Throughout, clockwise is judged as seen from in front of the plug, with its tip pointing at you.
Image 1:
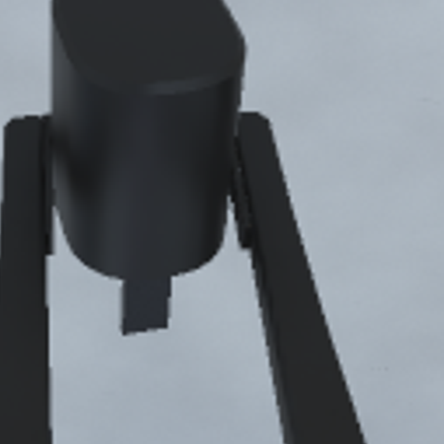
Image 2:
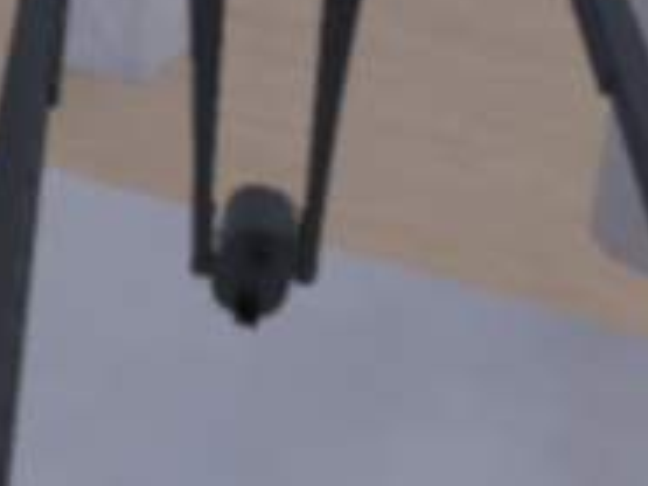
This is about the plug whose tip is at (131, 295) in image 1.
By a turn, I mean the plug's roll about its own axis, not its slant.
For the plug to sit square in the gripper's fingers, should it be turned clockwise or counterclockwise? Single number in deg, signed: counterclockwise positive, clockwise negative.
10.9

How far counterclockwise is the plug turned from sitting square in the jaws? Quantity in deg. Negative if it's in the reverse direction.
-10.9
